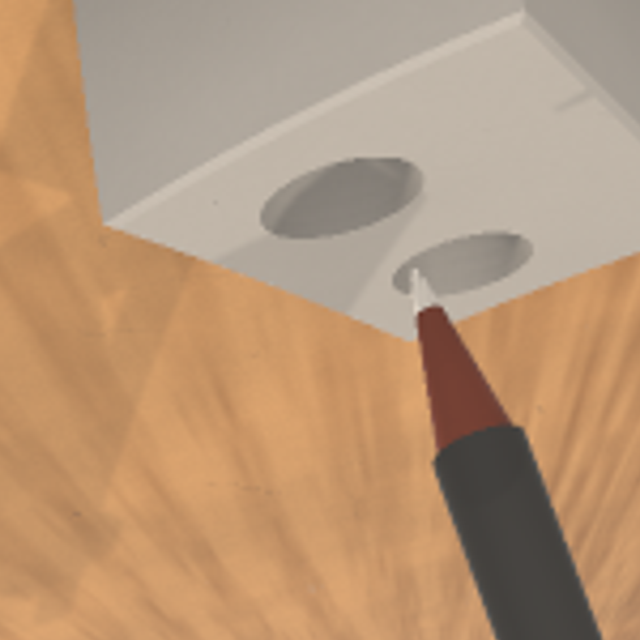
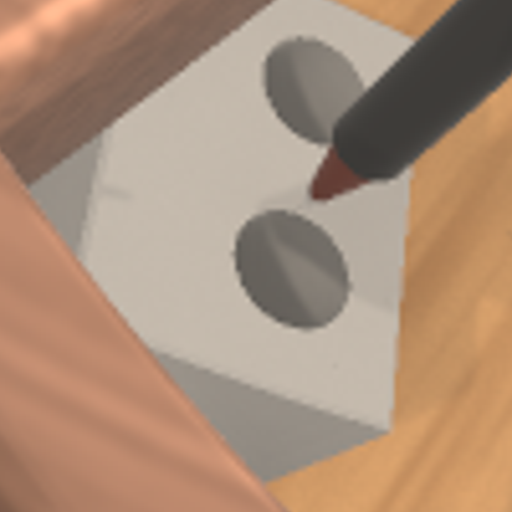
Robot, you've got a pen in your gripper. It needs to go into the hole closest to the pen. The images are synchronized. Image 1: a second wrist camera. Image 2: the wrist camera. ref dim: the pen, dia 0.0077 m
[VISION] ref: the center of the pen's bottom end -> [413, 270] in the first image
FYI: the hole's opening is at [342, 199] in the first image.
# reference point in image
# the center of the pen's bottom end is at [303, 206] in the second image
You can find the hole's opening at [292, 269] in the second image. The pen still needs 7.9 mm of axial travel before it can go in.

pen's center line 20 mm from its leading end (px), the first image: [484, 464]
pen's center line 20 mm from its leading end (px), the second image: [377, 138]
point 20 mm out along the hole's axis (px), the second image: [386, 212]
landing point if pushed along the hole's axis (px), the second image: [269, 228]
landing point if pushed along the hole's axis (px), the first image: [397, 194]
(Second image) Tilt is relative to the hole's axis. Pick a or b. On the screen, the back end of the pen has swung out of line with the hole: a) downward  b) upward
b
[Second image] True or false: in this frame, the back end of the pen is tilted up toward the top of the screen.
True
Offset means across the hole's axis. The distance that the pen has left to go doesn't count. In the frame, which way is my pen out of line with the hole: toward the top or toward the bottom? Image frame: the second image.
top
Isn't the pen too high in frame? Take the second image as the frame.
Yes
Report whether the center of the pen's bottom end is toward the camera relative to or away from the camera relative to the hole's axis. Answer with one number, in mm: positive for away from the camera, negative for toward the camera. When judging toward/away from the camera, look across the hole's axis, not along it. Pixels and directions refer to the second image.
+0.7
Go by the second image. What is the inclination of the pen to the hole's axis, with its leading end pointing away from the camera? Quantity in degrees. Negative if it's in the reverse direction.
+6
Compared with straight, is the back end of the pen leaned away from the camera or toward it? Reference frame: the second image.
Toward the camera
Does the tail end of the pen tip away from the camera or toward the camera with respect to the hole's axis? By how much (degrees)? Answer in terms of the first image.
5° toward
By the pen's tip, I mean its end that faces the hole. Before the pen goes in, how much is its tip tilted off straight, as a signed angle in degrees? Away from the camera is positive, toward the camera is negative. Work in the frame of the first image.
+5°
